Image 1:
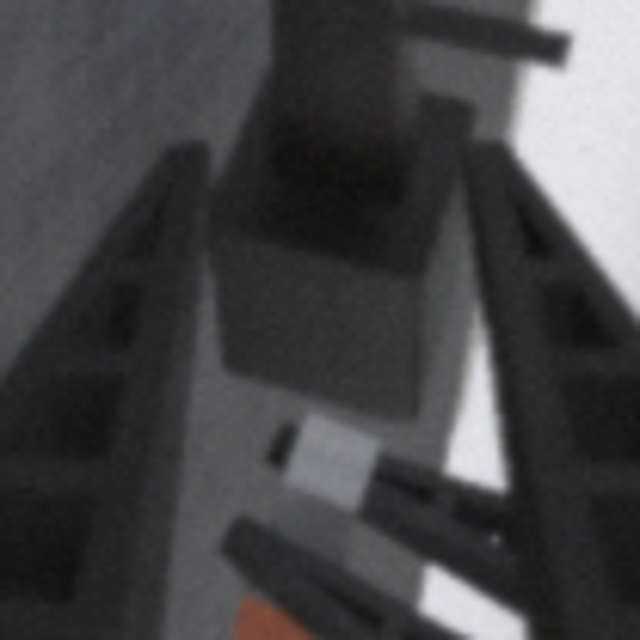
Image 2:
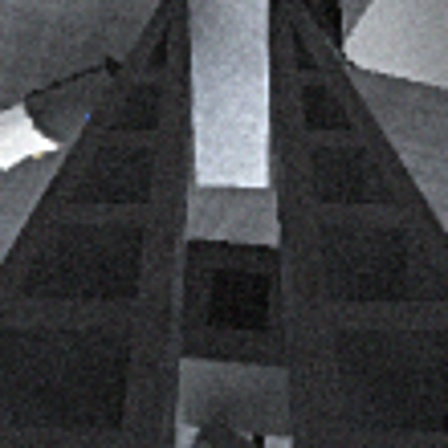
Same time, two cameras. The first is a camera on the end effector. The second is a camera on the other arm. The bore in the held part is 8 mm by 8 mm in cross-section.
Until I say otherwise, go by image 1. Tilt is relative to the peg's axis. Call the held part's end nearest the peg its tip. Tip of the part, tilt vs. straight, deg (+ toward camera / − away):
2°
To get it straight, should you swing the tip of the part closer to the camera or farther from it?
farther
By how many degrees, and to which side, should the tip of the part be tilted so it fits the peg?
8° to the left
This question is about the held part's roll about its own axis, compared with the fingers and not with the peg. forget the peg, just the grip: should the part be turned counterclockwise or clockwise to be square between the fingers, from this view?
counterclockwise
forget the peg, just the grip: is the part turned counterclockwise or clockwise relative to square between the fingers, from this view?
clockwise
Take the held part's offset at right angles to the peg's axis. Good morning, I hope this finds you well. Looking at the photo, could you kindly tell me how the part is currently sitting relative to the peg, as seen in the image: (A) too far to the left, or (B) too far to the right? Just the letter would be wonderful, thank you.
A
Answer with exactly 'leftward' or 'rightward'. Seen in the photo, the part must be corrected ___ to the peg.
rightward
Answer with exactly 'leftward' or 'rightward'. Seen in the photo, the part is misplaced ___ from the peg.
leftward
